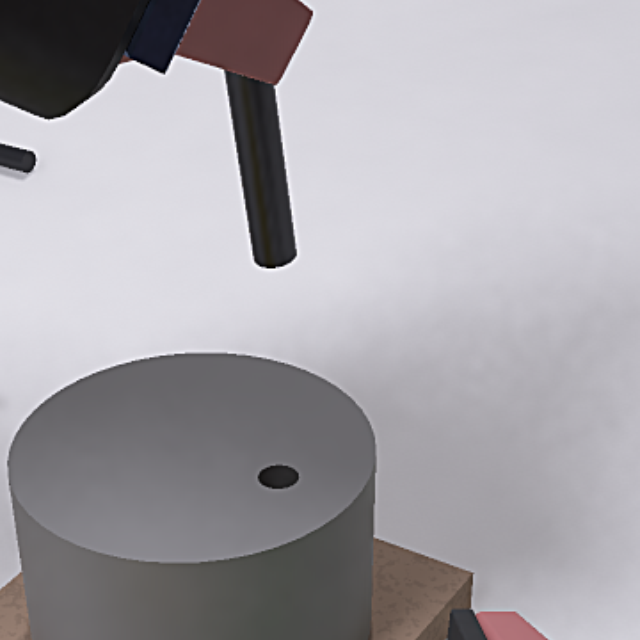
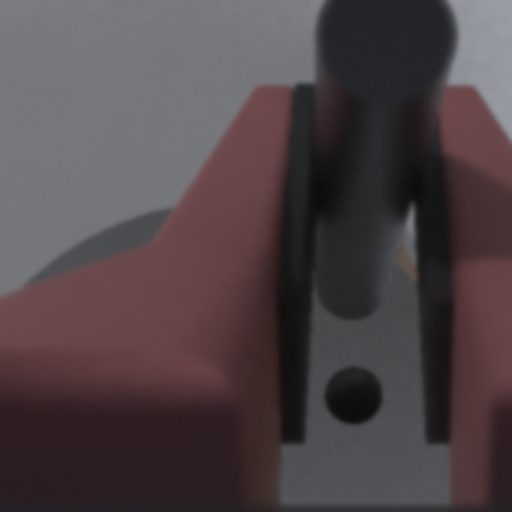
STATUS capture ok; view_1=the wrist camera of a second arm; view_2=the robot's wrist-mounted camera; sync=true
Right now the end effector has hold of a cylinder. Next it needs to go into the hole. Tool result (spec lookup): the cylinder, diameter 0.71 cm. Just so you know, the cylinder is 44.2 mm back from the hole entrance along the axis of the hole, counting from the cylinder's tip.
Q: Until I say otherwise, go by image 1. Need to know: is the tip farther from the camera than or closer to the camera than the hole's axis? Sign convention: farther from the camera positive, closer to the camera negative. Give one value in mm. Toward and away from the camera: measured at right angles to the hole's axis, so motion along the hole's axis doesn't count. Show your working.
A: Image 1: tip at (275, 255), hole at (278, 476)
Image 2: tip at (351, 283), hole at (353, 395)
Let g be the gap along the axis, d the offset away from image 1's camera, and s the offset to the right in image 1
s ≈ 0.1 mm
In image 1 it looks 35.9 mm out along the axis: 0.81 g + 0.58 d = 35.9
In image 2 it looks 0.1 mm across the axis (right is positive): -0.82 d + 0.58 s = 0.1
Solving: g = 44.4 mm, d = -0.1 mm
So: -0.1
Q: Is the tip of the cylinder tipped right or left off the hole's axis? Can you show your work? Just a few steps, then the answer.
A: Tip at (275, 255)
30 mm back along its center line: (250, 88)
If it were straight, that would be at (272, 76)
The difference has a component of 21.2 px left
At about 6.72 px/mm, that's 21.2 / 6.72 = 3.2 mm
Its top leans asin(3.2 / 30) = 6° that way, so its tip points right
So: Right
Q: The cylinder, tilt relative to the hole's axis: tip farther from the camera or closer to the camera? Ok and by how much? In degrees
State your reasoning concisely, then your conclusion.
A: If it were straight, the cylinder would be seen about 62° from end-on
It's seen about 56° from end-on
Its top leans 62 - 56 = 6° closer to the camera, so its tip points farther from the camera
So: 6° farther
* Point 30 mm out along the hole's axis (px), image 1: (275, 331)
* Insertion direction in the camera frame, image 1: [0.10, 0.78, 0.61]
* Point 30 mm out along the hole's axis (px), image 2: (351, 326)
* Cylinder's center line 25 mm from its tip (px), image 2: (359, 231)
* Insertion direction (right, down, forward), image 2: [0.00, 0.47, 0.88]
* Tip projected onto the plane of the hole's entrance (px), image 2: (354, 395)
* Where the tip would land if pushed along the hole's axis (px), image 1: (278, 477)
